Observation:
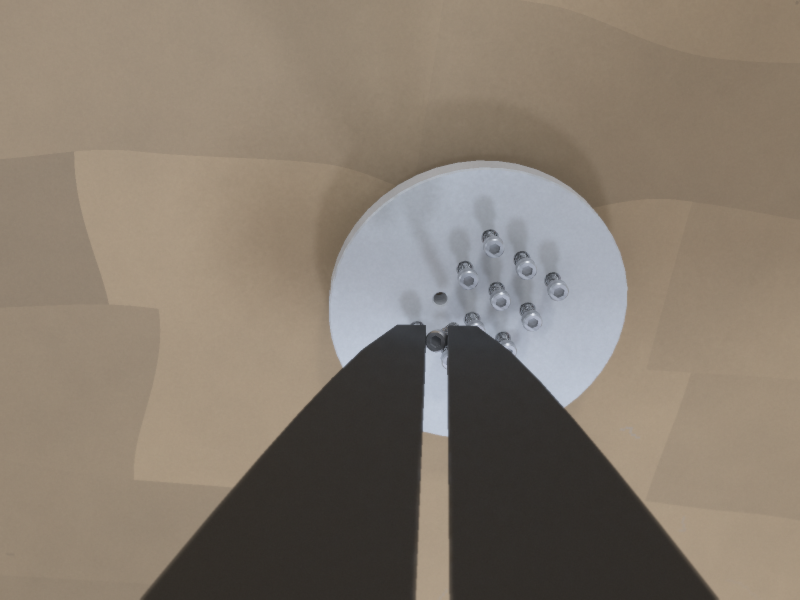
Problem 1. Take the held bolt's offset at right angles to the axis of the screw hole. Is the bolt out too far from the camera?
Yes

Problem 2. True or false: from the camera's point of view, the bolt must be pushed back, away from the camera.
False

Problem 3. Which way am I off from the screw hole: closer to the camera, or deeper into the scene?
Deeper into the scene.

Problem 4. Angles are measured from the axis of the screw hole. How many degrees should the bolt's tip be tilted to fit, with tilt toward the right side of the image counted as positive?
-14.5°

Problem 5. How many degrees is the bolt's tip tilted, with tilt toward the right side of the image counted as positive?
14.5°

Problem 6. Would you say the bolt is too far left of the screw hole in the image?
No

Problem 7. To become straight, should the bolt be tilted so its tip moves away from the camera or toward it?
It should be tilted so its tip moves toward the camera.

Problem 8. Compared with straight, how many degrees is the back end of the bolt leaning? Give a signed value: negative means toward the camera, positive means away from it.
-21.7°
